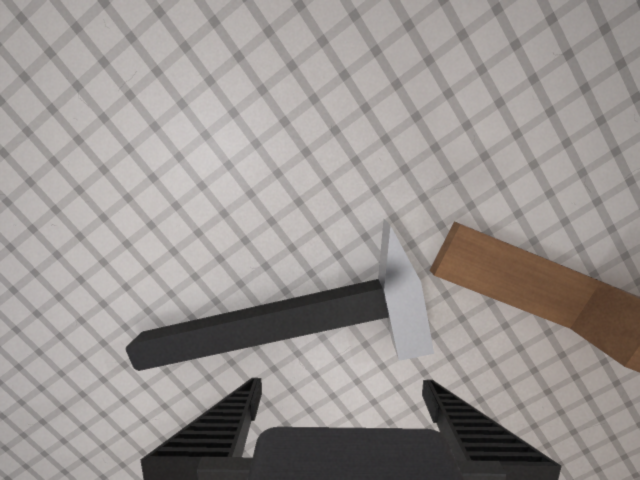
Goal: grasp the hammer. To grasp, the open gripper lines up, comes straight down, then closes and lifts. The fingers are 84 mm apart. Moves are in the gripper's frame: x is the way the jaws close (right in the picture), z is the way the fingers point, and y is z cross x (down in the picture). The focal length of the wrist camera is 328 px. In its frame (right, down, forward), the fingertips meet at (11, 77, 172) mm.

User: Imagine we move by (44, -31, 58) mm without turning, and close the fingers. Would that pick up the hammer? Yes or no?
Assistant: No

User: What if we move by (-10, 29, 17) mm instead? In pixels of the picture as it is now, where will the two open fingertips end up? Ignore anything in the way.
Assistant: (251, 408) and (392, 410)

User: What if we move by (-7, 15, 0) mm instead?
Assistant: (250, 409) and (407, 411)
